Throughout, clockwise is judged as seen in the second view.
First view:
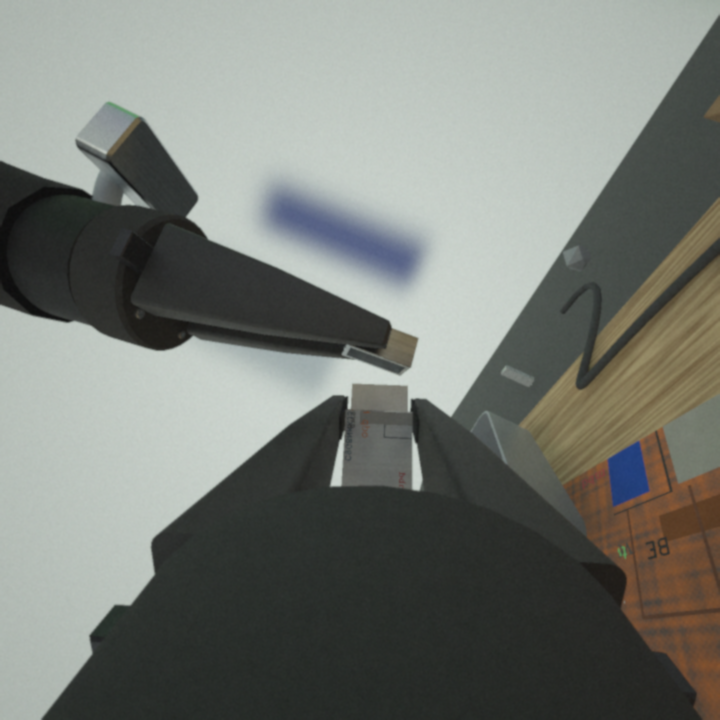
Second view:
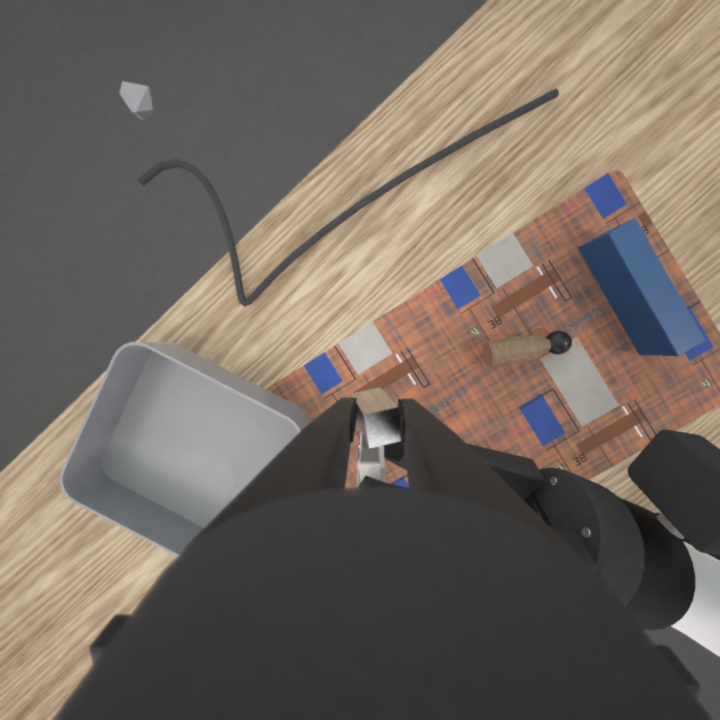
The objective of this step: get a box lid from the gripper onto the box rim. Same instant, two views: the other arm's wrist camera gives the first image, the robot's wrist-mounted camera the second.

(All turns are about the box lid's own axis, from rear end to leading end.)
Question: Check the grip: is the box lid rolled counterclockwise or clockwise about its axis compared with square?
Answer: counterclockwise
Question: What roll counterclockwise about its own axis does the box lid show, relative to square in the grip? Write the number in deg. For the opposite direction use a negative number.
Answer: 14
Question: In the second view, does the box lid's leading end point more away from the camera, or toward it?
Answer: away
